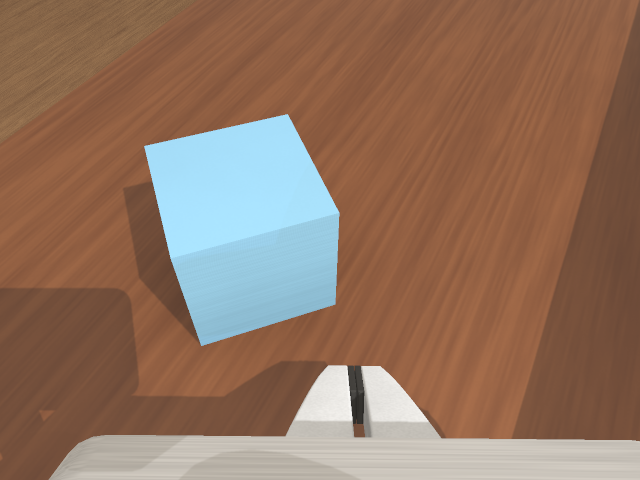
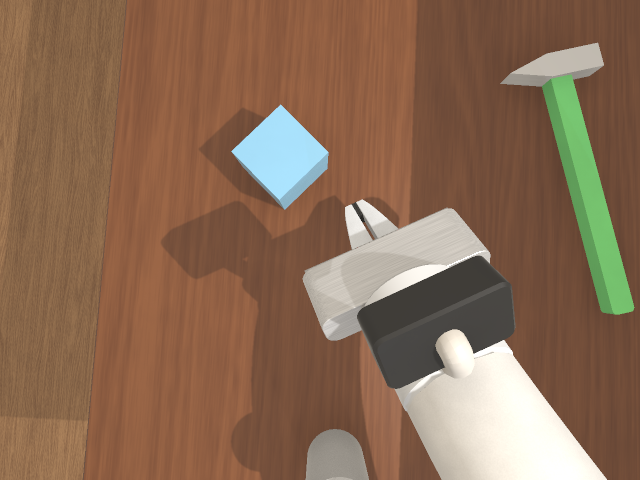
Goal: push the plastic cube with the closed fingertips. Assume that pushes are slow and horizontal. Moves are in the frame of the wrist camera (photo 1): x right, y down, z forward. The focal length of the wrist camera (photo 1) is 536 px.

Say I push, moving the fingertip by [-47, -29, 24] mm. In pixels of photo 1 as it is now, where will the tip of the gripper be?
[218, 281]

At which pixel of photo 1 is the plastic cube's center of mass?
[244, 229]

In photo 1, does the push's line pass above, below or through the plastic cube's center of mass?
Below it

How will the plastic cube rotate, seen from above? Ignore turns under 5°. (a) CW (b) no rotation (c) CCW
a
